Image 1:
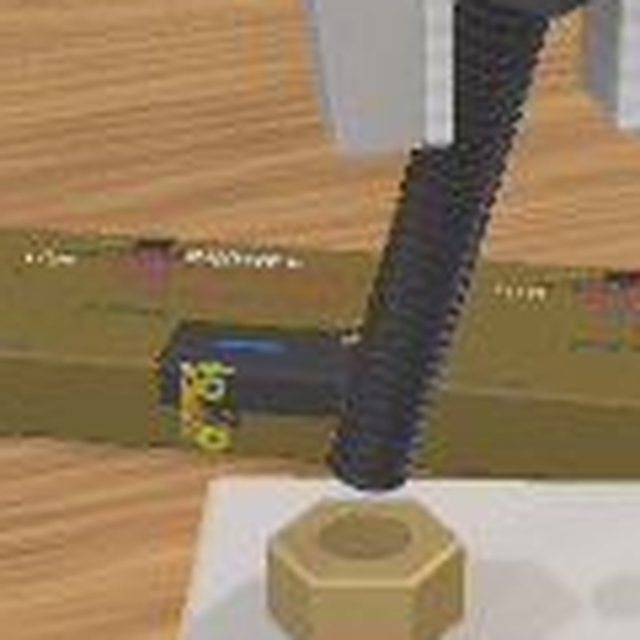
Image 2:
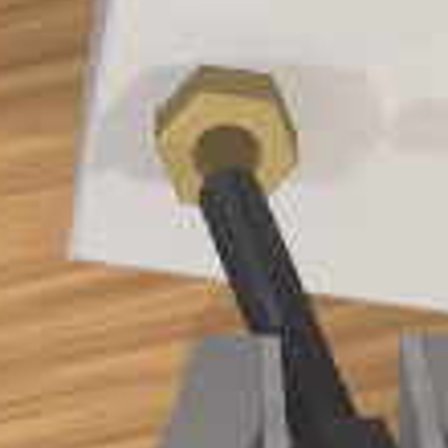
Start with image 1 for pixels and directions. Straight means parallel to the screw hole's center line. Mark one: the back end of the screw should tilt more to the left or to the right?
left
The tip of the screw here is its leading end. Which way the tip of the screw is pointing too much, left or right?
It points too much to the left.
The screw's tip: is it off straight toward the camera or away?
Away, by 7.0°.
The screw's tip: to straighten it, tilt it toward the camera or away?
Toward, by 7.0°.
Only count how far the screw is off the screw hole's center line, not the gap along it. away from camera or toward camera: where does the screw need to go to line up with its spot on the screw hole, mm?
away from camera, 0.7 mm
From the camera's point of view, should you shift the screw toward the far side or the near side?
The far side
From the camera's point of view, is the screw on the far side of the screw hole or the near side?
The near side
